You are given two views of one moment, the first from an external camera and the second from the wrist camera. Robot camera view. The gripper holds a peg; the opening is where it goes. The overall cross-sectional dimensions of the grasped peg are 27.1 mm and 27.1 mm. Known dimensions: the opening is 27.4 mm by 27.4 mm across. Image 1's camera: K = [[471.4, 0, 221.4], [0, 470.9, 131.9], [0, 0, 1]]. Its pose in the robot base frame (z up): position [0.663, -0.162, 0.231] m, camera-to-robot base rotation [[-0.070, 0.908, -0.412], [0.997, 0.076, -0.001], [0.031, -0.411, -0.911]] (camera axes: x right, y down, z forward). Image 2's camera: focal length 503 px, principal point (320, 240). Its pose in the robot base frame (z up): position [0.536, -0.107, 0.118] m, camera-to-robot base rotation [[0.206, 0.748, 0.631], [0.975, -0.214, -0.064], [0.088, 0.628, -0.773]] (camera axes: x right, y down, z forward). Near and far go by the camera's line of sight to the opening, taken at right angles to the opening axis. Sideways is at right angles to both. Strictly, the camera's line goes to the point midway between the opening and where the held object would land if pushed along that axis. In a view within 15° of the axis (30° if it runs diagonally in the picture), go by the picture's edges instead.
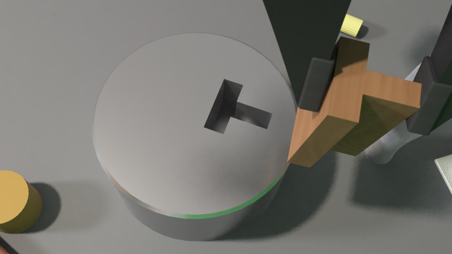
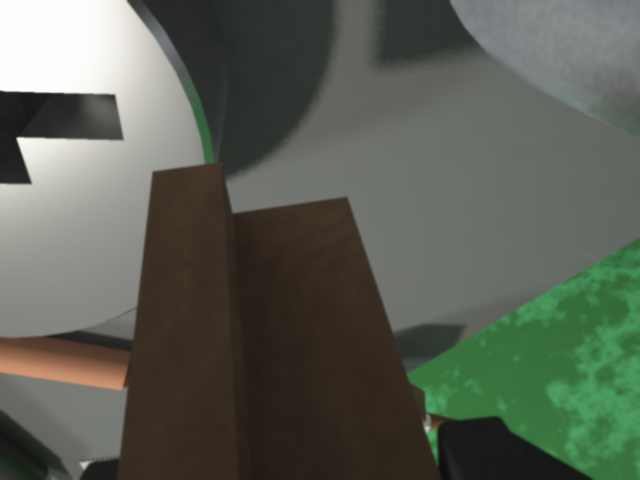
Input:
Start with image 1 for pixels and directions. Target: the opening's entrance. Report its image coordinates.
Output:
(241, 111)
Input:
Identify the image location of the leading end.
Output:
(325, 139)
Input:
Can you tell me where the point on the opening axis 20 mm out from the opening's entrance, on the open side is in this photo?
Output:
(245, 90)
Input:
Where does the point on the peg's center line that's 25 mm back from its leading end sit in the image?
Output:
(345, 118)
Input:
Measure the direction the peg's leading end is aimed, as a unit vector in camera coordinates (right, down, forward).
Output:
[-0.09, 0.31, 0.95]
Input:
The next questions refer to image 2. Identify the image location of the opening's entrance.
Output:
(34, 115)
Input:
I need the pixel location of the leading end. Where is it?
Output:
(263, 229)
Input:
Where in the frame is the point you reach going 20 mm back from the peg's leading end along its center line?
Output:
(277, 332)
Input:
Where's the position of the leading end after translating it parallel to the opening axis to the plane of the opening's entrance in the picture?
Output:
(263, 166)
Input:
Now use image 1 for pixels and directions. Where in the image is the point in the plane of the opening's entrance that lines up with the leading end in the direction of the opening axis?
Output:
(315, 155)
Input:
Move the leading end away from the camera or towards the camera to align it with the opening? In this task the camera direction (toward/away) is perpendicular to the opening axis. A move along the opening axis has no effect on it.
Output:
away
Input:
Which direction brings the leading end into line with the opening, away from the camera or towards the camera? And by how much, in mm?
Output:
9.3 mm away
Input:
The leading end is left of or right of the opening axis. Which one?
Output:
right
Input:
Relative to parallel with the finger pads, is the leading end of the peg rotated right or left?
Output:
left
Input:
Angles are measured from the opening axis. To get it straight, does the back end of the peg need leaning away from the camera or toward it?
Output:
Away from the camera
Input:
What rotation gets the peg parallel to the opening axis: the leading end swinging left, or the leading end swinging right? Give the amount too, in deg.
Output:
5° right
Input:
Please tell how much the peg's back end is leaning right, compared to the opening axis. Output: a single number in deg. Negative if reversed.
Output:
5
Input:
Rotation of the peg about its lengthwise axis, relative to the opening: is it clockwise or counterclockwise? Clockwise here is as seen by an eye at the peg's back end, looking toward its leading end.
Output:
counterclockwise
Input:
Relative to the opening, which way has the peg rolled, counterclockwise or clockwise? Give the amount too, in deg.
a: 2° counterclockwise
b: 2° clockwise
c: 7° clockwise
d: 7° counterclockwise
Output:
d
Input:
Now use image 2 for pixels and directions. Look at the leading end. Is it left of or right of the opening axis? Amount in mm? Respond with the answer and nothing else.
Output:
38.5 mm right
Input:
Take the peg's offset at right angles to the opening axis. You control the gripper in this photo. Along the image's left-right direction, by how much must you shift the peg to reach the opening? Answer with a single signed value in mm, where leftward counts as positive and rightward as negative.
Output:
+38.5 mm
